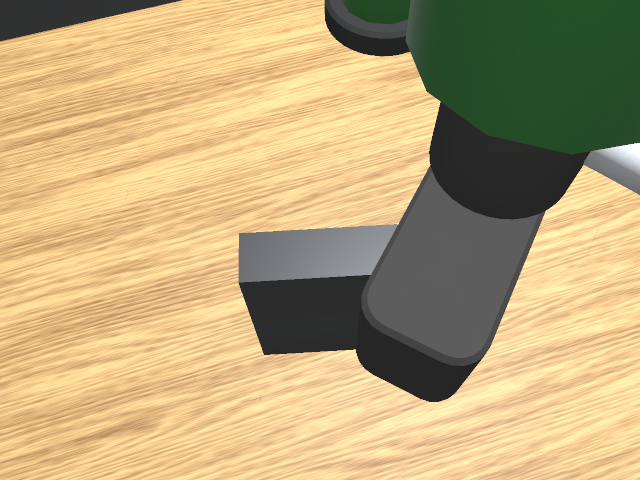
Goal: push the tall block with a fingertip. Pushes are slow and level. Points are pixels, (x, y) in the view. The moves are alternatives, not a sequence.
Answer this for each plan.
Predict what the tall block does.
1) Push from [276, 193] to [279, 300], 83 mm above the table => It starts to tip over.
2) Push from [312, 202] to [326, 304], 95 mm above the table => It starts to tip over.
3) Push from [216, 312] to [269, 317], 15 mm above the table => It slides along with almost no turn.
